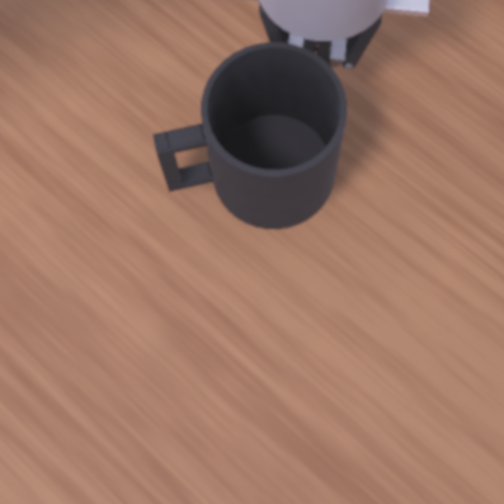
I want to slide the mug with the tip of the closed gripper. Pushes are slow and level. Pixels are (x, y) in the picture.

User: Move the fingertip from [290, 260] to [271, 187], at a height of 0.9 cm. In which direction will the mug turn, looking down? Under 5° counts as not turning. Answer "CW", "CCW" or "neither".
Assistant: neither
